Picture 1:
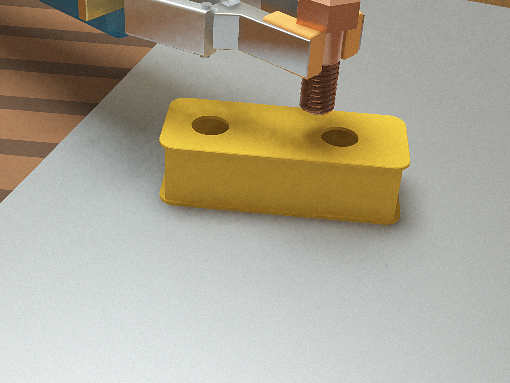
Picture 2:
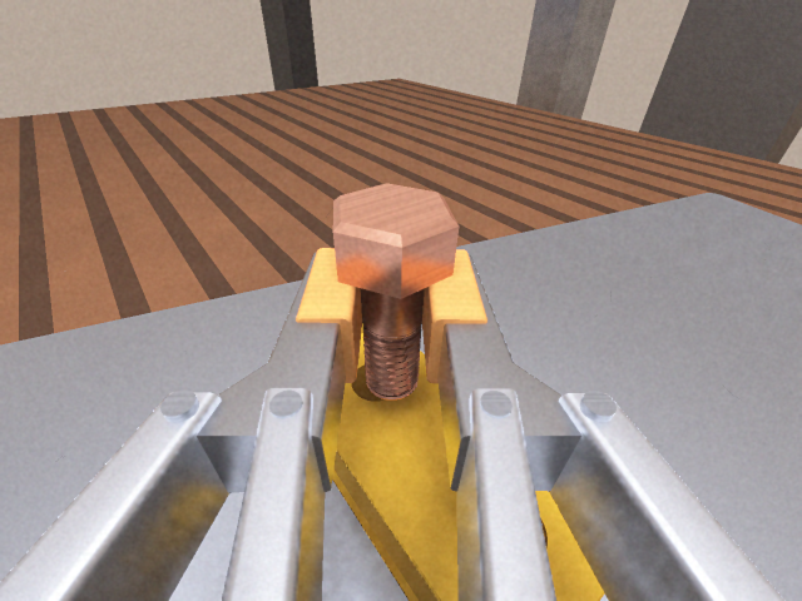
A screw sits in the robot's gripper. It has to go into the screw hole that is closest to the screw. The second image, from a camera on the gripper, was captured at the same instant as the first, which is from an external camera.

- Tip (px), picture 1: (316, 106)
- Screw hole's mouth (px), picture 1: (339, 136)
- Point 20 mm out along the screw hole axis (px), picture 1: (344, 97)
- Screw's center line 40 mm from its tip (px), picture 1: (326, 23)
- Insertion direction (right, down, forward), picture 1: [-0.06, 0.82, 0.57]
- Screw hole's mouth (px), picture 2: (376, 380)
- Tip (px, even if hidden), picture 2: (391, 379)
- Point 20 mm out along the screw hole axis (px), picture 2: (375, 338)
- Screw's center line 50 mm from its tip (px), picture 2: (392, 229)
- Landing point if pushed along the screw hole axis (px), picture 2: (391, 406)
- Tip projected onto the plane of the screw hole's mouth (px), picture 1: (313, 131)
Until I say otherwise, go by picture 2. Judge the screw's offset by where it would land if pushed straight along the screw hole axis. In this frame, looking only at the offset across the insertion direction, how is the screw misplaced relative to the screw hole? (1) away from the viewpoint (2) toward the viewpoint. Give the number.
2
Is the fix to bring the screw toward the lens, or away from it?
Away from the lens, 11 mm.
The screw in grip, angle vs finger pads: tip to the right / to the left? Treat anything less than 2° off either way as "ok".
ok
